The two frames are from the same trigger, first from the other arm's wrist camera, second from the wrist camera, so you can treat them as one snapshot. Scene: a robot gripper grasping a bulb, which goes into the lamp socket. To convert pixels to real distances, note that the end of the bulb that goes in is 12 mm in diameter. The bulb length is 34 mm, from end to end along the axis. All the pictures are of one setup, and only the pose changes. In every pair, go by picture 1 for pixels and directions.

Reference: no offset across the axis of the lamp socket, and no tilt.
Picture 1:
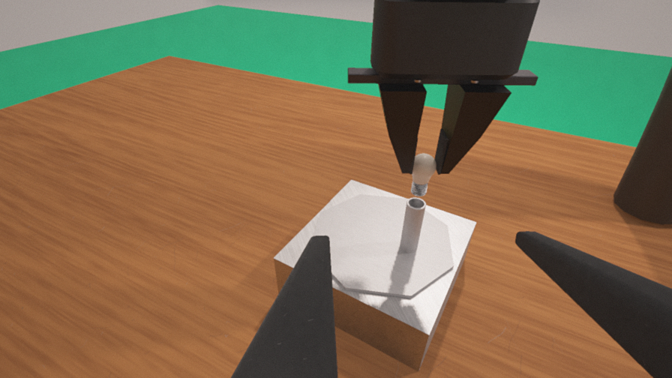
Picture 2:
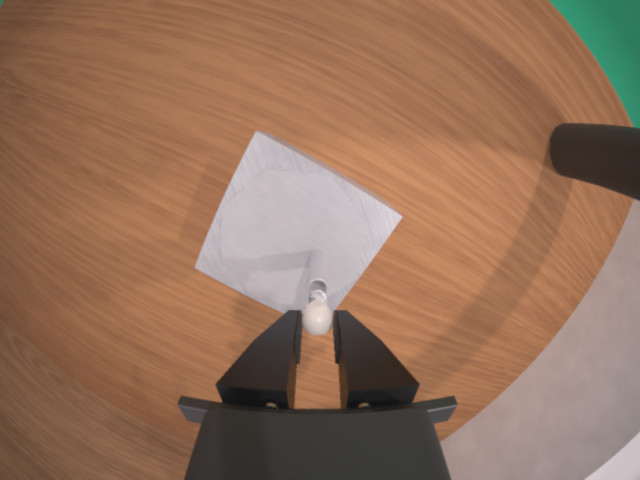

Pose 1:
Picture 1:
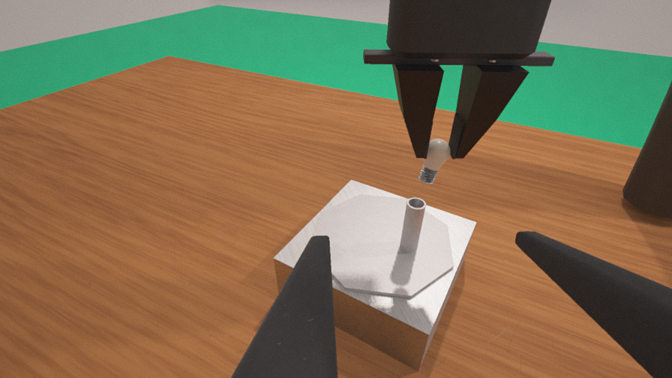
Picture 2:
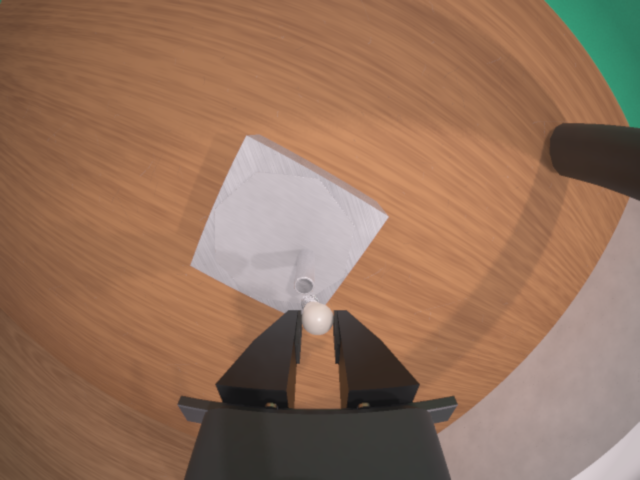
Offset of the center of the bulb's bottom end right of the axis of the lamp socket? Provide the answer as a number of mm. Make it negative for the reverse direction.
+4

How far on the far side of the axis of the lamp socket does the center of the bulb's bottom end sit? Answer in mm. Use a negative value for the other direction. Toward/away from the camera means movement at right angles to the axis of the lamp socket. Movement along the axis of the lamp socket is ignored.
+2

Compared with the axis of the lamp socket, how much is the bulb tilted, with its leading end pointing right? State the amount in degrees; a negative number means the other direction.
-10

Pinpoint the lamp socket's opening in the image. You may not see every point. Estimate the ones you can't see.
[416, 203]

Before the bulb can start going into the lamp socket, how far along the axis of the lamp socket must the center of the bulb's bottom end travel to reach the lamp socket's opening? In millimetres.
22 mm

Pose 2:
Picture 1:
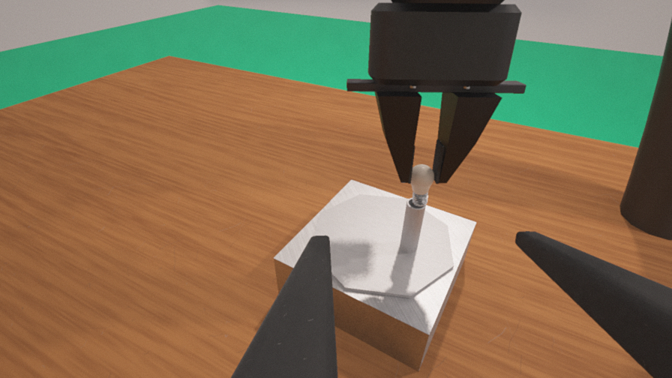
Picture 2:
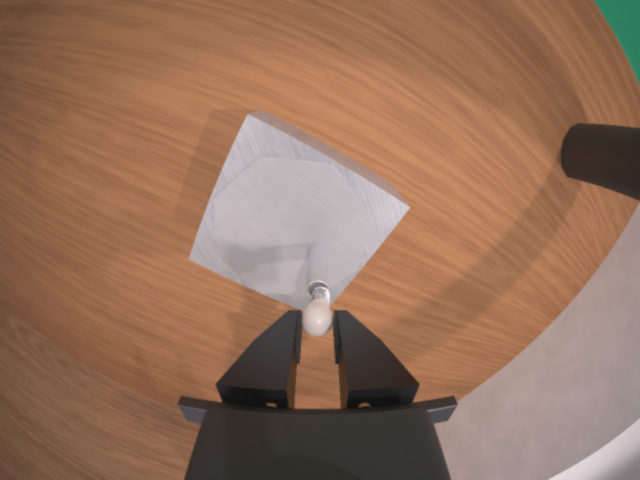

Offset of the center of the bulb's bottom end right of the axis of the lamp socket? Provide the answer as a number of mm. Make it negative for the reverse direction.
+2

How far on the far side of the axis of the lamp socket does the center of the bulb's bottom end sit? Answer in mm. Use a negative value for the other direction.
0

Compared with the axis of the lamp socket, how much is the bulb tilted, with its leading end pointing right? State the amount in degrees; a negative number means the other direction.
+6

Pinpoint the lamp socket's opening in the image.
[416, 203]

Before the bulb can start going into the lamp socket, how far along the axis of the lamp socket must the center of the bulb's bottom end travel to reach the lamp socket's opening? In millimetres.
2 mm
